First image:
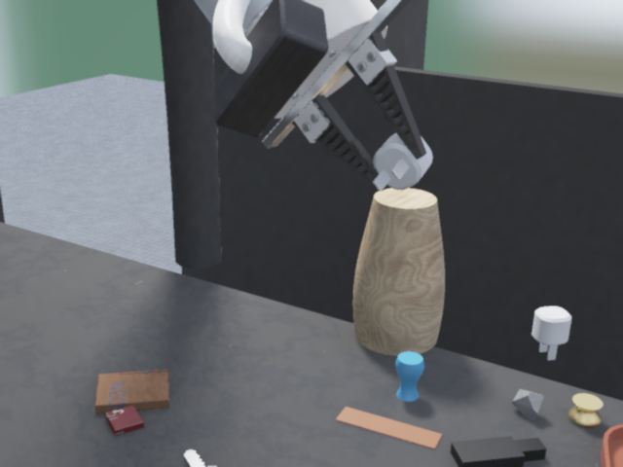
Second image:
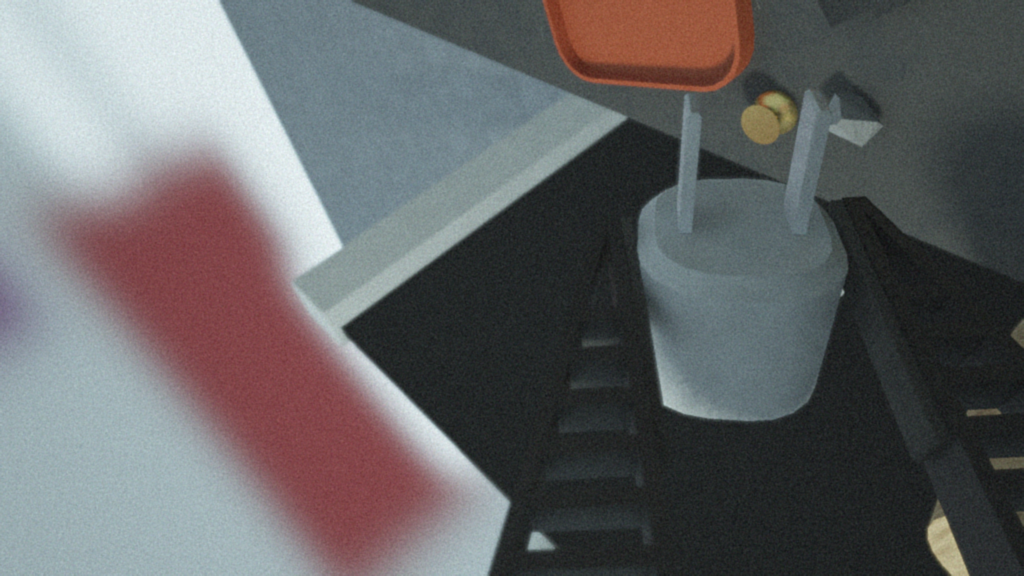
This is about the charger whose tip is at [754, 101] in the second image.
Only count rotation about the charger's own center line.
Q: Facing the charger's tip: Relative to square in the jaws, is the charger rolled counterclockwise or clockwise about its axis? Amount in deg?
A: 9 degrees clockwise
